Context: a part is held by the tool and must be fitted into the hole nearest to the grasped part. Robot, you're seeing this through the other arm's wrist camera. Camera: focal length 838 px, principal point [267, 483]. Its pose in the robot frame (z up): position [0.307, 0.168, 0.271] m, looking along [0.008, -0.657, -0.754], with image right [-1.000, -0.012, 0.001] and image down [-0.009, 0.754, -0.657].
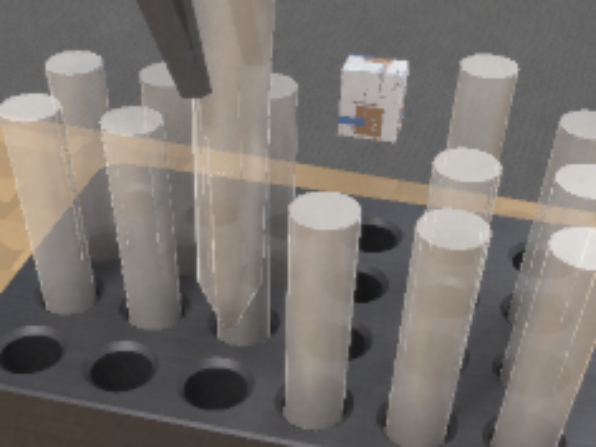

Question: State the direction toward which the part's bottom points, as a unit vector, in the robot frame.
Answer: [0.04, -0.03, -1.00]
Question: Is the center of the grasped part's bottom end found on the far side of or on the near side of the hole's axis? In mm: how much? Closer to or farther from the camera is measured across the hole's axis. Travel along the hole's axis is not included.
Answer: 0.4 mm to the near side
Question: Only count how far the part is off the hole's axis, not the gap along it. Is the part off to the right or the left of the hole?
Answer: It's off to the right.
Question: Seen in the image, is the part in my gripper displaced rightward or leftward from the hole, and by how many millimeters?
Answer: Rightward, 4.9 mm
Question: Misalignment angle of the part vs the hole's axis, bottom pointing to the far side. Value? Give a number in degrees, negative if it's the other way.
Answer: 2
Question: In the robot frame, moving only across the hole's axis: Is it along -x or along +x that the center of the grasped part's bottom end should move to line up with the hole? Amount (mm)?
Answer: 4.9 mm +x
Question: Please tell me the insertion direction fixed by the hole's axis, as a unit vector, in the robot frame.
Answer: [0.00, 0.00, -1.00]
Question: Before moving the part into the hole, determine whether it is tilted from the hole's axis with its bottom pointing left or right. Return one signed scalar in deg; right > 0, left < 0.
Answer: -2
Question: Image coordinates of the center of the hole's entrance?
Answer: [215, 383]
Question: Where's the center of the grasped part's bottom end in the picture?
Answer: [229, 323]
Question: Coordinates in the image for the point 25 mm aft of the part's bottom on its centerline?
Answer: [230, 245]
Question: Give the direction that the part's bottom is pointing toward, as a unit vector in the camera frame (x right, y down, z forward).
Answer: [-0.04, 0.63, 0.77]
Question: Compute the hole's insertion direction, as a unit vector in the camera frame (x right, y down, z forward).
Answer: [0.00, 0.66, 0.75]
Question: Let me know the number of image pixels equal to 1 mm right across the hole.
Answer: 3.4
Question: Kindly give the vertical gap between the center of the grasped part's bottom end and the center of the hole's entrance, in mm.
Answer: 22.1
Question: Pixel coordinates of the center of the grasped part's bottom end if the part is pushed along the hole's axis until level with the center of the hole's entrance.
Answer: [232, 383]
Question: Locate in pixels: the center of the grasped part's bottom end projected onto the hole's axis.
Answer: [211, 323]
